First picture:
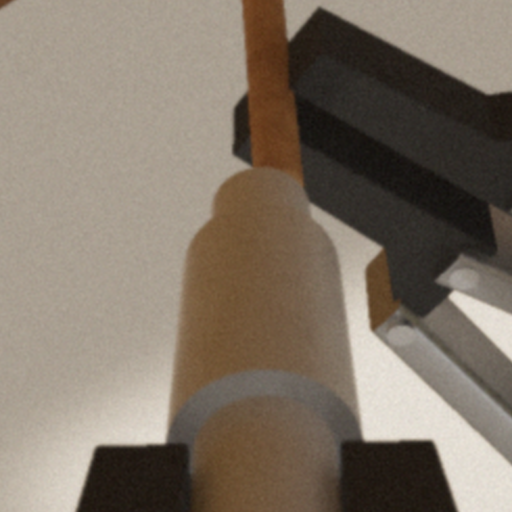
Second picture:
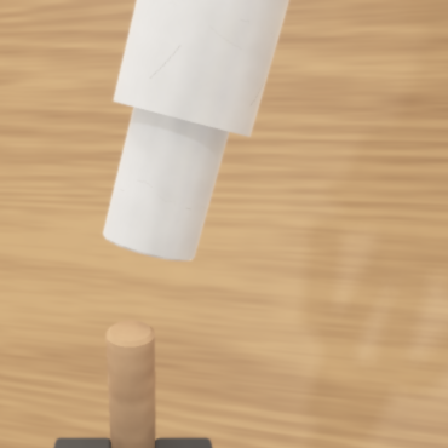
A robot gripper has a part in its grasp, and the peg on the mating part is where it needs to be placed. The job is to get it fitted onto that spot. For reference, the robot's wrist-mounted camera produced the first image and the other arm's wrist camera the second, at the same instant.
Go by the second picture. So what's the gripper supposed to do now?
Swing the part's back end 15° left and 14° to the near side, pivoting on its leading end. Shift the part 2 mm left and 5 mm to the near side. Then guide it straight on.
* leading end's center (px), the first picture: (260, 212)
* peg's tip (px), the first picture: (279, 189)
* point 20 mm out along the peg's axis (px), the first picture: (289, 306)
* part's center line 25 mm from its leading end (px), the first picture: (262, 312)
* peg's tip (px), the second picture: (130, 330)
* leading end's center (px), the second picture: (148, 247)
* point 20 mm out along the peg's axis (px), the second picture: (126, 180)
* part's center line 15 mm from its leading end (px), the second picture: (178, 129)
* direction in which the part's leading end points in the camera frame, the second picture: [-0.24, 0.93, 0.28]
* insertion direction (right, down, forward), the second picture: [0.02, 0.86, 0.50]
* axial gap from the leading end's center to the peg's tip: 9 mm
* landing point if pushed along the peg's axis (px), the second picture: (149, 310)
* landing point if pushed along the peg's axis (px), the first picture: (256, 160)
